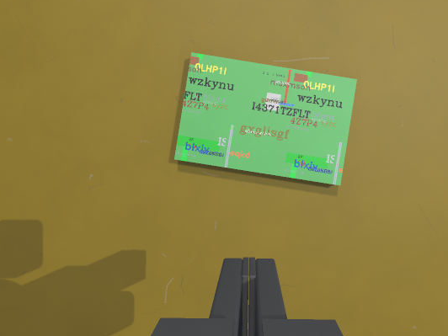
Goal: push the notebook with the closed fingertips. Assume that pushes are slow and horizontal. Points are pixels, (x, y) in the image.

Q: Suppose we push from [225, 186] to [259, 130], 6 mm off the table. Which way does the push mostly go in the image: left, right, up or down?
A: up

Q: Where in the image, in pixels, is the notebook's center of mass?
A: [265, 119]

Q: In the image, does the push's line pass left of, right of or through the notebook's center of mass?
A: Through it

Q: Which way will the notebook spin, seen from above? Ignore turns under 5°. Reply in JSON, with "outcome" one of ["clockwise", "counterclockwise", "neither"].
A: {"outcome": "neither"}
